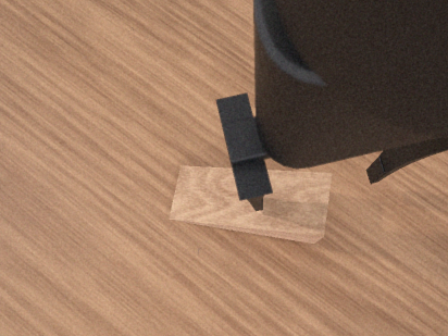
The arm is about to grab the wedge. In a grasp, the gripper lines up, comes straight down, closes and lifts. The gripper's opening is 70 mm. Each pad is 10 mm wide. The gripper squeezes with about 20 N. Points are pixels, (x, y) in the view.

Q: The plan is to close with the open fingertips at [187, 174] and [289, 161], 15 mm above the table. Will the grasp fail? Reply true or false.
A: true
